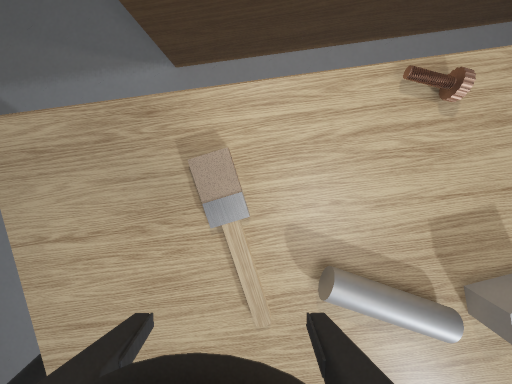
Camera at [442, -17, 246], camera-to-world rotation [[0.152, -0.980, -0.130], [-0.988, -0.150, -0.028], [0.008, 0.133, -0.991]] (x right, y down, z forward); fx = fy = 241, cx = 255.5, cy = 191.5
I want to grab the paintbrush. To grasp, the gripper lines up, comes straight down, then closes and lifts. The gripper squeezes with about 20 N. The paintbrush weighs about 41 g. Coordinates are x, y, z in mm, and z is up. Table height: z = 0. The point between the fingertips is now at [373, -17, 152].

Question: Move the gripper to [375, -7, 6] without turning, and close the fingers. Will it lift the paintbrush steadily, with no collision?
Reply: Yes.

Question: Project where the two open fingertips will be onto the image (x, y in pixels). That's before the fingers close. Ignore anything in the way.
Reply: [203, 223] and [266, 223]

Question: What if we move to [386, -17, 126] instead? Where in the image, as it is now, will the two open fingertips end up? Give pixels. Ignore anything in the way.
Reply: [176, 266] and [300, 266]

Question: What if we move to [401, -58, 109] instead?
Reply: [257, 239] and [366, 239]

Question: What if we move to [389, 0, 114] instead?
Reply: [154, 247] and [268, 248]

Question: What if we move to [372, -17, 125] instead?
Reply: [173, 288] and [295, 288]

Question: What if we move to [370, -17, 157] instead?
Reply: [147, 336] and [307, 336]

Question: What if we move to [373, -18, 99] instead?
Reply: [189, 266] and [291, 266]

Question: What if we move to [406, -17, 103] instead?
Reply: [191, 218] and [298, 218]

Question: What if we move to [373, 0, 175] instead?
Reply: [70, 360] and [270, 360]
